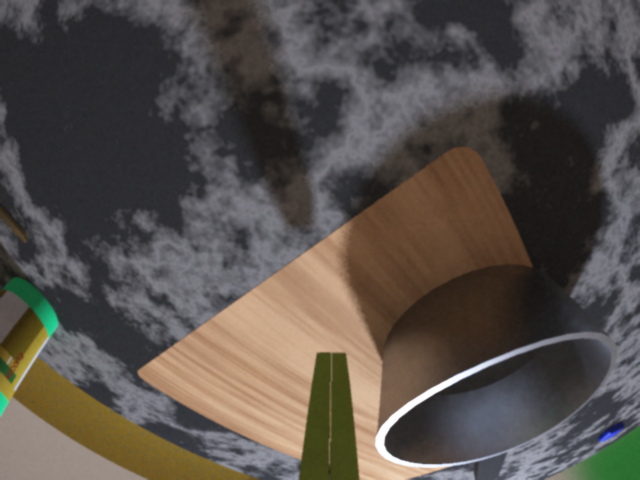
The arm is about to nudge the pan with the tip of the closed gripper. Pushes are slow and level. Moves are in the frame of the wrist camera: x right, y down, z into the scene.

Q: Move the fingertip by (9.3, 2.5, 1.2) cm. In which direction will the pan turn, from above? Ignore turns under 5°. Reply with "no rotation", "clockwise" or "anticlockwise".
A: clockwise
